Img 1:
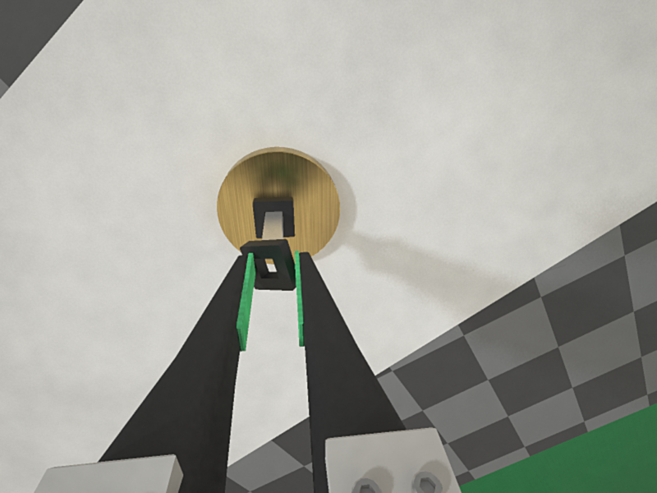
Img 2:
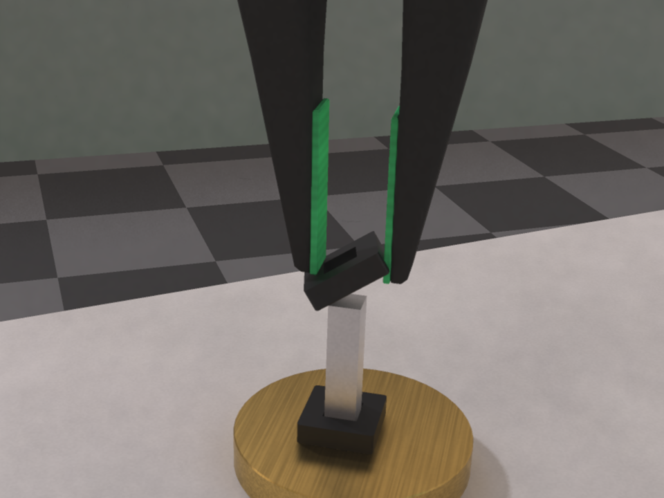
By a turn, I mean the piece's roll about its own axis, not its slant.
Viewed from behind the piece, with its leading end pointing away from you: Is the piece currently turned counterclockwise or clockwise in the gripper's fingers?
counterclockwise
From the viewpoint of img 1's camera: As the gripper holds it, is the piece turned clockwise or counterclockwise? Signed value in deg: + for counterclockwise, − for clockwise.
16
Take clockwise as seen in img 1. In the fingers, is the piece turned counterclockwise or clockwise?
counterclockwise
